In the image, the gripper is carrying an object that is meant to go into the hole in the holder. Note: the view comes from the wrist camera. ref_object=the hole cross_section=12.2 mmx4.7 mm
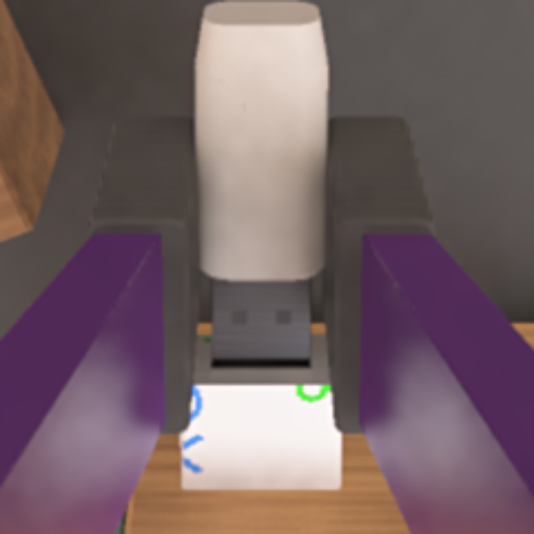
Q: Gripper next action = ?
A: It's lined up and straight, so push it straight in.
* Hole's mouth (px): (261, 358)
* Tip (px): (261, 350)
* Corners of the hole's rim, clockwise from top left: (211, 348), (310, 348), (312, 369), (210, 369)
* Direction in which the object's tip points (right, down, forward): [0.00, 0.97, 0.25]
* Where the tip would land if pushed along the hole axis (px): (261, 358)
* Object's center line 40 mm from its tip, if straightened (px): (261, 39)
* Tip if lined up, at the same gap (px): (261, 350)
